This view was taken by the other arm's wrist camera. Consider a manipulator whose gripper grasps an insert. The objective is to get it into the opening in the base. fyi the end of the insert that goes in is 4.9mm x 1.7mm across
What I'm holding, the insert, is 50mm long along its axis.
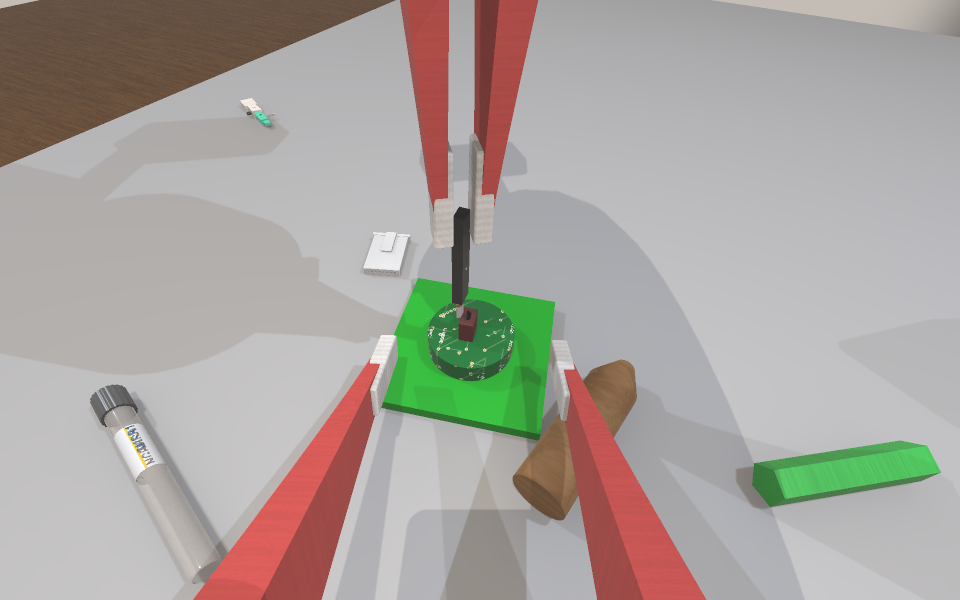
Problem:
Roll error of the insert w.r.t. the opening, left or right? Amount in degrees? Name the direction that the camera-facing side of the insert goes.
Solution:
Left, 7 degrees
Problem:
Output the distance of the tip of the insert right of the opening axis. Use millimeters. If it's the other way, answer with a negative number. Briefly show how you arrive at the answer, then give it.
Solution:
Tip at (460, 314), opening at (468, 315)
Gap along the axis ≈ 0.2 mm
Pushed straight in, it lands at (460, 314)
Its miss has a component of 8.2 px left
Scale that way ≈ 2.46 px/mm
Offset = 8.2 / 2.46 = 3.3 mm
Answer: -3.3
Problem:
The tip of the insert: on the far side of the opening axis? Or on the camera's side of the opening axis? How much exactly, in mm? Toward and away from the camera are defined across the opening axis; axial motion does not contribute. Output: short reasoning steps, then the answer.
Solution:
Tip at (460, 314), opening at (468, 315)
Gap along the axis ≈ 0.2 mm
Pushed straight in, it lands at (460, 314)
Its miss has a component of 1.2 px away from the camera
Scale that way ≈ 1.88 px/mm
Offset = 1.2 / 1.88 = 0.6 mm
Answer: Far side, 0.6 mm
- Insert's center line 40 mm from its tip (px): (461, 237)
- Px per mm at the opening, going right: 2.5
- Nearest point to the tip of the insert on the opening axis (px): (468, 315)
